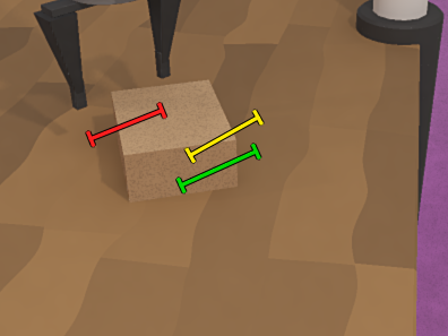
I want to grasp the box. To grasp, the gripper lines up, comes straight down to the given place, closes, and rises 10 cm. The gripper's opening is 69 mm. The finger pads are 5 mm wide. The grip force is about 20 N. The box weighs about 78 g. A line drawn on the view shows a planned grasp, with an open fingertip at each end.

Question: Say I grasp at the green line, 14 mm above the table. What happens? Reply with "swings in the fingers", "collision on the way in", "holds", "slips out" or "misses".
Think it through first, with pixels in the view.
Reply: Open fingertips: (181, 185) and (256, 151)
Way in: clear.
The fingers overlap it by 25 mm from their tips.
They meet a corner or a slope.
That's too steep for friction to hold.
Answer: slips out
